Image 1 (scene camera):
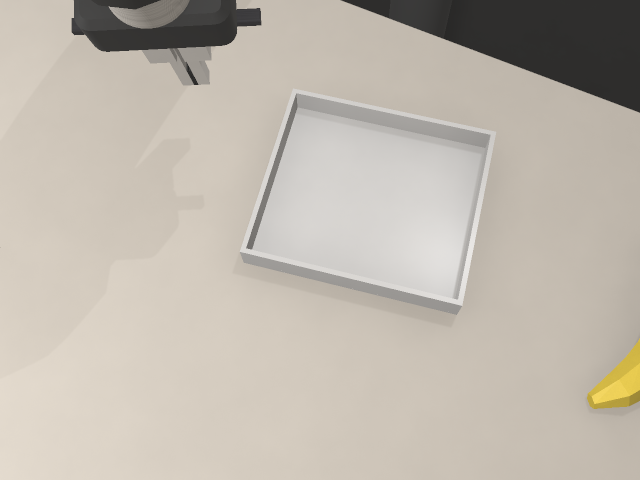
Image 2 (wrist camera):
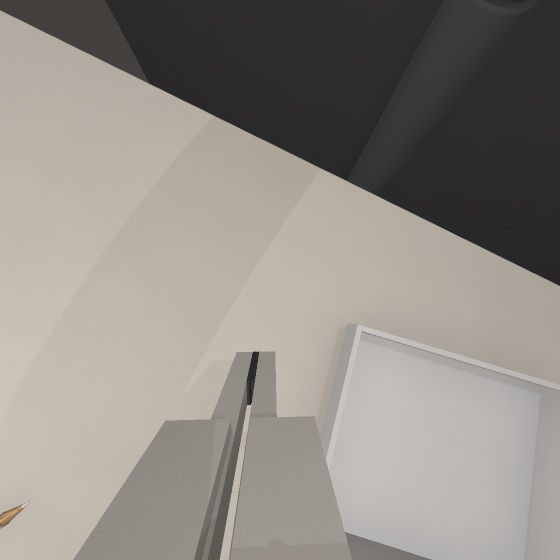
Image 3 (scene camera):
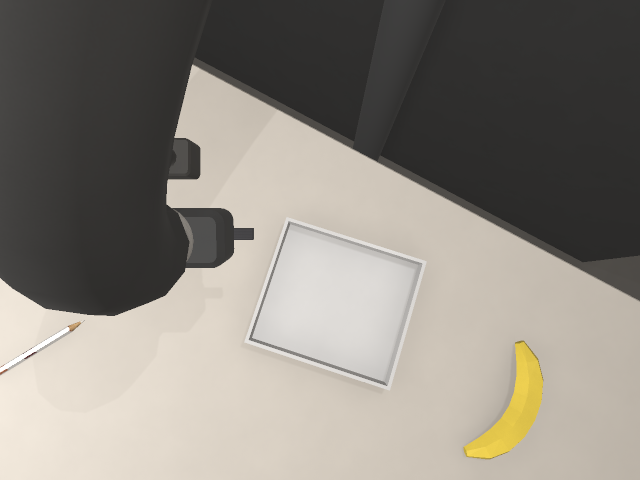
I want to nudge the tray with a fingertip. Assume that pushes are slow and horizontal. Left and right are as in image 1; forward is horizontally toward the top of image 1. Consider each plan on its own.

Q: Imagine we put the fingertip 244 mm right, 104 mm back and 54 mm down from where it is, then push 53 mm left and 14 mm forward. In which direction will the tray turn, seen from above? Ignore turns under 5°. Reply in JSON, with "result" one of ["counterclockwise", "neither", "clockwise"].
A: {"result": "neither"}

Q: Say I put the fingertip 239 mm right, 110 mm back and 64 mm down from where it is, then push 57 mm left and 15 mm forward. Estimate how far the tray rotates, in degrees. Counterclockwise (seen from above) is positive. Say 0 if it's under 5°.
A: 0

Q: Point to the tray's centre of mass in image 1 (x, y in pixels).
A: (370, 199)

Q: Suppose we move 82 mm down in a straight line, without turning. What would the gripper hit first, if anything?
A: The table

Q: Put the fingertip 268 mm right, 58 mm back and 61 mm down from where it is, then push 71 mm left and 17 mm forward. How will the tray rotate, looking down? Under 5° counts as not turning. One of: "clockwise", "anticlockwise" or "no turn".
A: anticlockwise
